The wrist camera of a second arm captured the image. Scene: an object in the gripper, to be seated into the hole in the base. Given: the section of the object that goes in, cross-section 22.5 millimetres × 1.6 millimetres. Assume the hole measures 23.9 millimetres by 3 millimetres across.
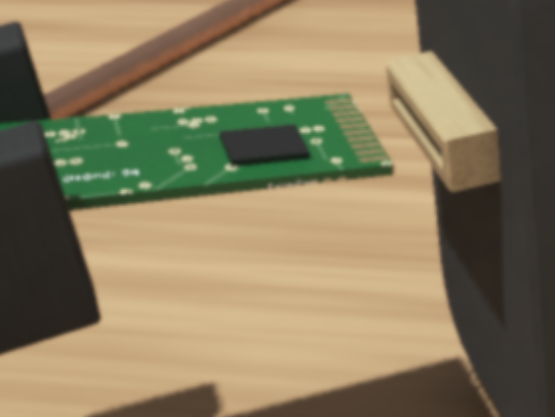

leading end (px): [371, 132]
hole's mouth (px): [415, 123]
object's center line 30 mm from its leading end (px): [139, 155]
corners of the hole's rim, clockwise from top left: [390, 80], [440, 149], [442, 170], [392, 100]
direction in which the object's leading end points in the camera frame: [0.92, -0.08, 0.38]
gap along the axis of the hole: 6.4 mm
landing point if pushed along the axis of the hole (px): [416, 122]
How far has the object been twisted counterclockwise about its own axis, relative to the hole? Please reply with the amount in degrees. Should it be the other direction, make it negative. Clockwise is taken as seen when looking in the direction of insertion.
-1.9
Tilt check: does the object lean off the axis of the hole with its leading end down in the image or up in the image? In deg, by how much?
down, 6.3°
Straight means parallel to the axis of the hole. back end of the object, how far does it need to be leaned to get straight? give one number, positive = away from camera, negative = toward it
+3.4°
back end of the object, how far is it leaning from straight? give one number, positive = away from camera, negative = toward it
-3.4°
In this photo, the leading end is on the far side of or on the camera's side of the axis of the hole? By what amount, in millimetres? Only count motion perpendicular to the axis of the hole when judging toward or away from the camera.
camera's side, 0.9 mm
